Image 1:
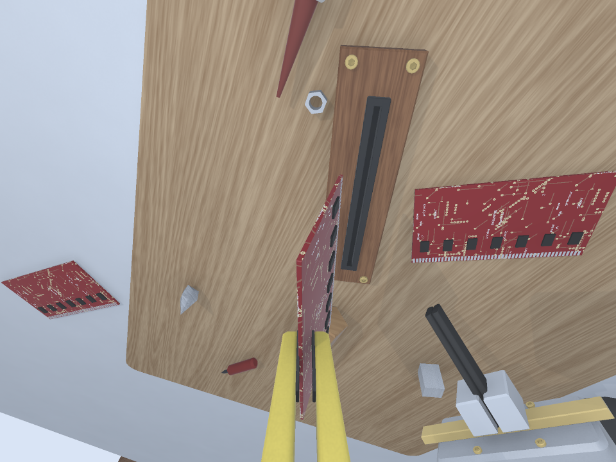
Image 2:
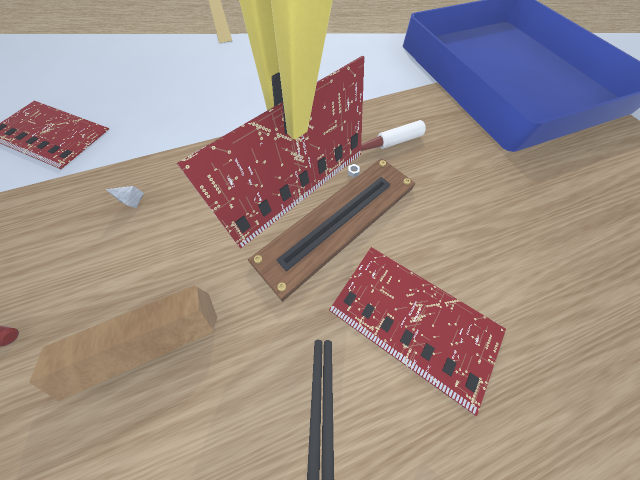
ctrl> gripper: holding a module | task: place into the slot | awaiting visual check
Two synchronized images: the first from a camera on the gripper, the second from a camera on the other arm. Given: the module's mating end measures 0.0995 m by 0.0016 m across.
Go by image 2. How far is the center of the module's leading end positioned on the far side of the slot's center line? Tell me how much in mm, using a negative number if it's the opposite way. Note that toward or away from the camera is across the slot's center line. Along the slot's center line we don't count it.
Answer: -5.2

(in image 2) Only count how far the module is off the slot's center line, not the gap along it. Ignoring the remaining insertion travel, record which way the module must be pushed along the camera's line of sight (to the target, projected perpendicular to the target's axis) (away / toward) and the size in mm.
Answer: Away, 5.2 mm

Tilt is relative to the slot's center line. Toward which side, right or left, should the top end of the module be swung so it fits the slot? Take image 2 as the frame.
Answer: right

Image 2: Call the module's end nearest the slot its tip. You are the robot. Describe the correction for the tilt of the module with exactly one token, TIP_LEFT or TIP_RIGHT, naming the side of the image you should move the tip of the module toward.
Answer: TIP_LEFT

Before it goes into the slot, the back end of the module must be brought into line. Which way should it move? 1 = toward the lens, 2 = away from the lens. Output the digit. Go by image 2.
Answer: 1

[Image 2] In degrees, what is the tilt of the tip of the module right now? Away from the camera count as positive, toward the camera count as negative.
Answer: -7°

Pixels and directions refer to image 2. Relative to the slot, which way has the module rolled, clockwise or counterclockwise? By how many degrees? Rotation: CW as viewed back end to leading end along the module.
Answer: Counterclockwise, 2°

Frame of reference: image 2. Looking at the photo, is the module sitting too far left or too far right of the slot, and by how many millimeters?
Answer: Too far left, 22.0 mm
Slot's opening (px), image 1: (361, 201)
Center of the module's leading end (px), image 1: (334, 263)
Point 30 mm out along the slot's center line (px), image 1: (363, 232)
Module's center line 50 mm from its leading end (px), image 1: (305, 347)
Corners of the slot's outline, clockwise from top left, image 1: (374, 108), (381, 109), (352, 265), (346, 265)
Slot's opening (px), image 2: (338, 218)
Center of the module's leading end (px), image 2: (306, 196)
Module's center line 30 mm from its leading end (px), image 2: (297, 154)
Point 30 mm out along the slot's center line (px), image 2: (342, 193)
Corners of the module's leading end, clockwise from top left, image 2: (242, 244), (356, 155), (358, 156), (244, 245)
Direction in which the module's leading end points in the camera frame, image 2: [0.11, 0.55, 0.83]
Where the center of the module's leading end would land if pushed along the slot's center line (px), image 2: (308, 223)
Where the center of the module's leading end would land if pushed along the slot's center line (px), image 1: (336, 226)

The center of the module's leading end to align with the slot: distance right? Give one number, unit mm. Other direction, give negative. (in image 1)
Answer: +14.2

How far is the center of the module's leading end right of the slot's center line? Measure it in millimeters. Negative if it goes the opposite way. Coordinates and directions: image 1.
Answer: -14.2
